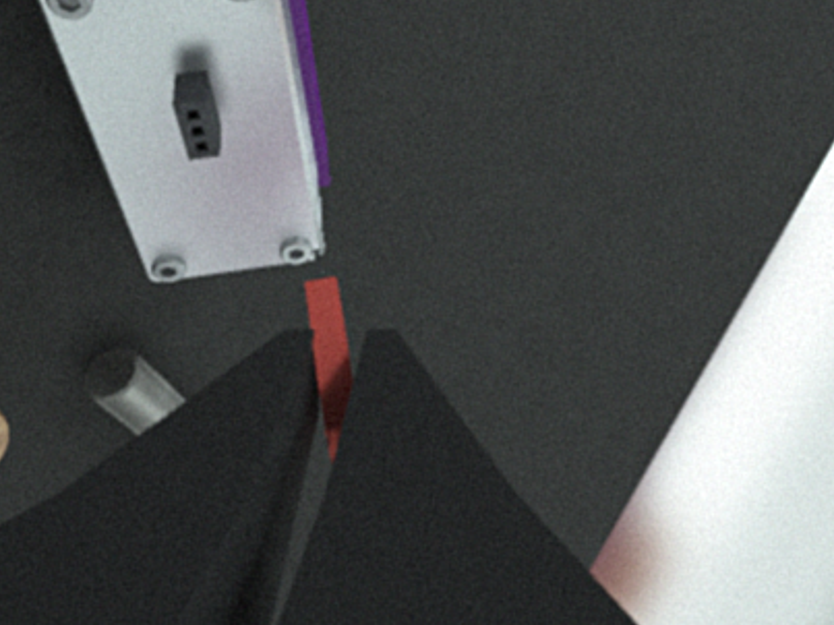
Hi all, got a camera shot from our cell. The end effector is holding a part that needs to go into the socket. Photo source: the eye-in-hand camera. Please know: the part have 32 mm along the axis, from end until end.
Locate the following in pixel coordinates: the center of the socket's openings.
(197,131)
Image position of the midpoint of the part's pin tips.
(319,266)
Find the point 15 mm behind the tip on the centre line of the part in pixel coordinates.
(331,344)
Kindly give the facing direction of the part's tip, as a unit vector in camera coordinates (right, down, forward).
[-0.23, -0.67, 0.71]
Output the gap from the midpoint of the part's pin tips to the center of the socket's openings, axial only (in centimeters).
2.5
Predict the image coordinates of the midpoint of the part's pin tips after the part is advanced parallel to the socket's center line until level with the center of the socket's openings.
(309,157)
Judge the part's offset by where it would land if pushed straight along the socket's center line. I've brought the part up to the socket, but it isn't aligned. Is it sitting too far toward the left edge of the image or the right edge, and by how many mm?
The right edge, 19 mm
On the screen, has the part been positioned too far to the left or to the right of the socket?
It has been positioned too far to the right.
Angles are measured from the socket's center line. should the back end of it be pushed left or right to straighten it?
left
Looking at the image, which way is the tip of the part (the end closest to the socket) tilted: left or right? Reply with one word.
left
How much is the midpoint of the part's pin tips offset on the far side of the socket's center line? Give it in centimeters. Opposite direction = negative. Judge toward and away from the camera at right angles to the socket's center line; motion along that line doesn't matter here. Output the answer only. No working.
0.6
